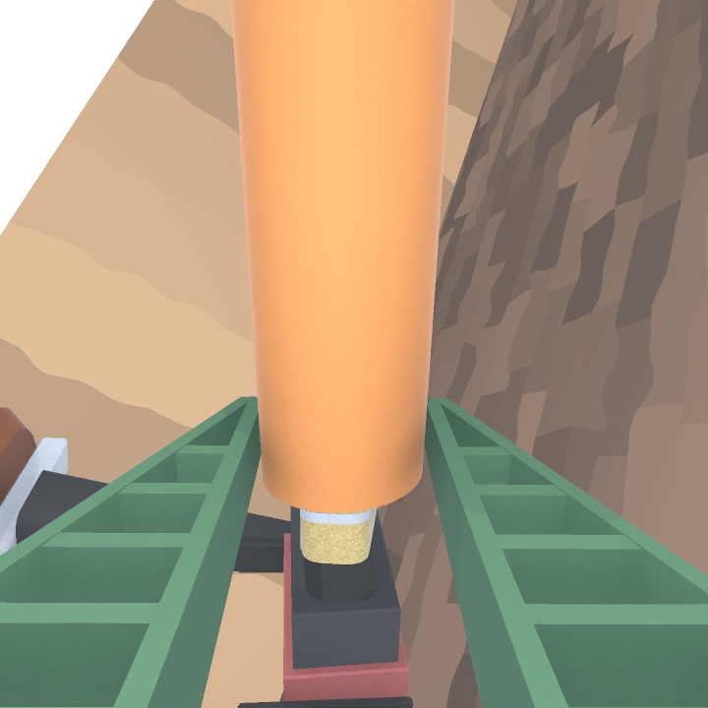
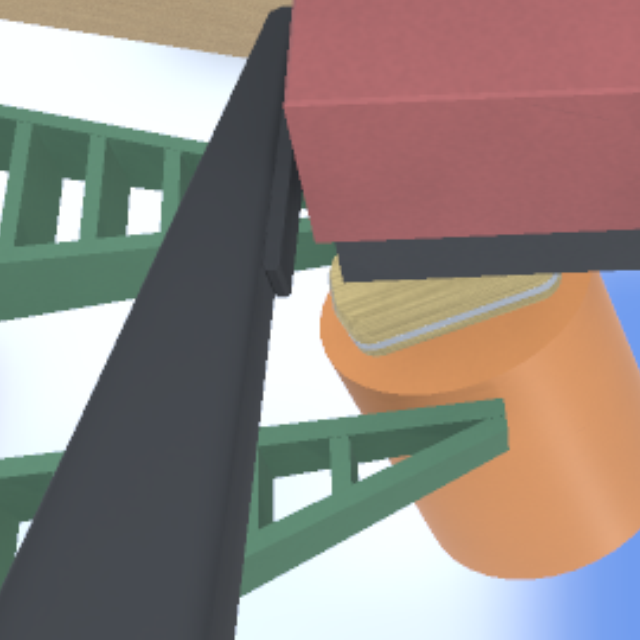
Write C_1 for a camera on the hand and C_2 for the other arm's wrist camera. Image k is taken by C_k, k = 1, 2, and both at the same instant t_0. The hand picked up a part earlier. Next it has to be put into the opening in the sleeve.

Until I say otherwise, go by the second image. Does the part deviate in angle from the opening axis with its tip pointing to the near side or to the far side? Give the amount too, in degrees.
near side, 1°

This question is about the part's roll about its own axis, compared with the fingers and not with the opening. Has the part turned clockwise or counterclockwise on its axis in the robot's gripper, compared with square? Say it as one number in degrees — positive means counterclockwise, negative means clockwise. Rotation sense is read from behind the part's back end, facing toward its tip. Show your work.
Across its tip, its midline runs from [332, 288] to [537, 217]
Square in the fingers, that would run from [331, 276] to [540, 228]
So it's rolled about 7° clockwise
Answer: -7

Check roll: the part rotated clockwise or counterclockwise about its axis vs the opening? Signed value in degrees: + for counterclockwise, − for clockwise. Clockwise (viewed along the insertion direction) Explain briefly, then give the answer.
Across its tip, its midline runs from [332, 288] to [537, 217]
Matched to the opening, that would run from [331, 268] to [541, 237]
So it's rolled about 12° clockwise
Answer: -12

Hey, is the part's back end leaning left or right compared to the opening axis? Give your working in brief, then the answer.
Tip at [435, 252]
50 mm back along its center line: [517, 418]
If it were straight, that would be at [449, 427]
The difference has a component of 68.5 px right
At about 6.88 px/mm, that's 68.5 / 6.88 = 10.0 mm
Its back end leans asin(10.0 / 50) = 12° that way, so its tip points left
Answer: right
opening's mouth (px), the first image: [338, 543]
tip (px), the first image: [343, 524]
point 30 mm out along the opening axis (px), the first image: [339, 384]
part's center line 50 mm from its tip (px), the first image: [344, 194]
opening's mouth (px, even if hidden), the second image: [497, 209]
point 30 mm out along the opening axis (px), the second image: [497, 336]
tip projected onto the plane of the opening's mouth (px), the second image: [431, 209]
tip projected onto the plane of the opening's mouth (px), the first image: [343, 570]
